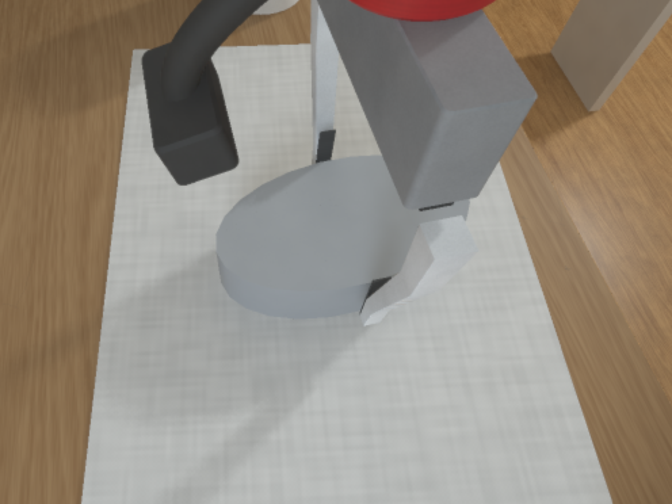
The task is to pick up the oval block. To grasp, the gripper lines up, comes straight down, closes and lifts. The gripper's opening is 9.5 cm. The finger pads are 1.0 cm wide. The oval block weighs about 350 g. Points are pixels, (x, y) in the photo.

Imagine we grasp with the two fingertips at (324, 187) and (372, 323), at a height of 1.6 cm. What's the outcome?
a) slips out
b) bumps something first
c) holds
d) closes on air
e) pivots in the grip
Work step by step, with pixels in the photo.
Way in: a finger hits the oval block at (334, 163).
Answer: b
